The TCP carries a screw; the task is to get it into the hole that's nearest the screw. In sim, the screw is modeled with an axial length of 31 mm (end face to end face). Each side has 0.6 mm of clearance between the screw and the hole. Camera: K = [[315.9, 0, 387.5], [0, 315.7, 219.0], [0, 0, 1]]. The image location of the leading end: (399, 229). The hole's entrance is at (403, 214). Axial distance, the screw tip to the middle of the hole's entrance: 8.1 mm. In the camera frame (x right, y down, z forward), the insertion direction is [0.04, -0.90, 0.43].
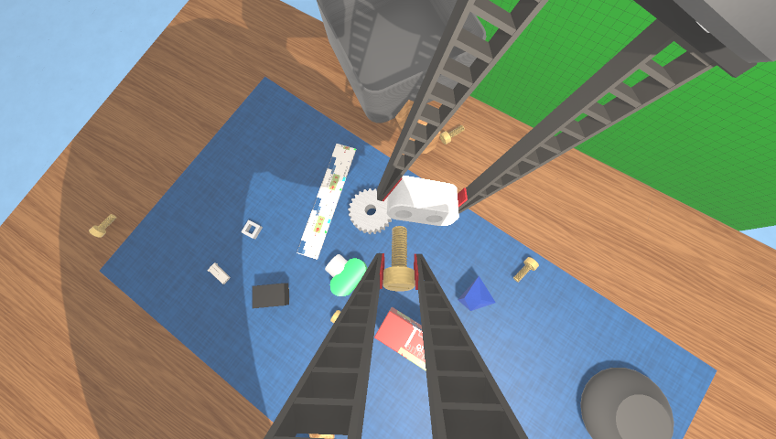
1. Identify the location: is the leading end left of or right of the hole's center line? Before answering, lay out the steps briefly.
Leading end at (399, 229), hole at (403, 214)
Gap along the axis ≈ 8.1 mm
Pushed straight in, it lands at (399, 215)
Its miss has a component of 3.7 px left
Scale that way ≈ 1.88 px/mm
Offset = 3.7 / 1.88 = 2.0 mm
=> left
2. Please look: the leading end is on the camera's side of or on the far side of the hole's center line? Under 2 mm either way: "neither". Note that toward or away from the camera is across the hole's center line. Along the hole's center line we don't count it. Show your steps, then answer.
Leading end at (399, 229), hole at (403, 214)
Gap along the axis ≈ 8.1 mm
Pushed straight in, it lands at (399, 215)
Its miss has a component of 0.9 px away from the camera
Scale that way ≈ 0.84 px/mm
Offset = 0.9 / 0.84 = 1.1 mm
=> neither
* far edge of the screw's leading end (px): (399, 232)
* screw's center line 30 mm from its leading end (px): (398, 285)
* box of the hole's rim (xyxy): [395, 210, 412, 218]
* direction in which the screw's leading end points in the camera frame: [0.03, -0.88, 0.47]
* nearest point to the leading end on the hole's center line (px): (403, 228)
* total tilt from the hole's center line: 2°
